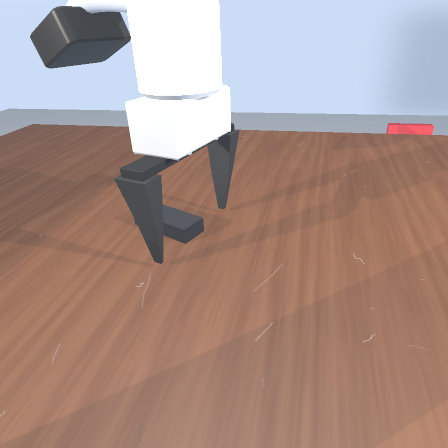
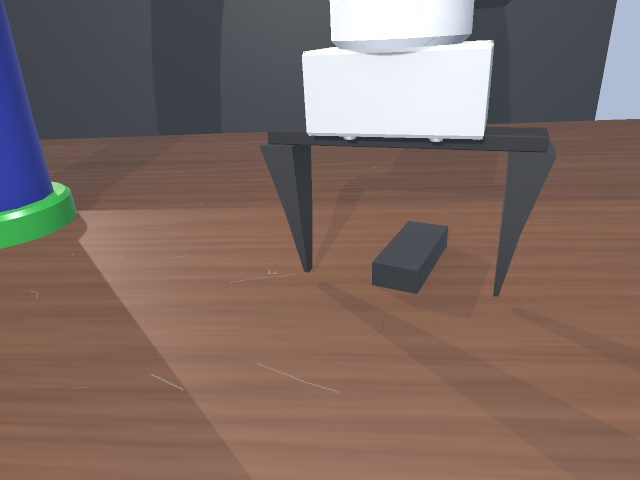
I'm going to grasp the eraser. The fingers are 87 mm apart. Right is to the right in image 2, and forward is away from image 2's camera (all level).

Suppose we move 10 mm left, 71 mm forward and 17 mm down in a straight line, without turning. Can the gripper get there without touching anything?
No.
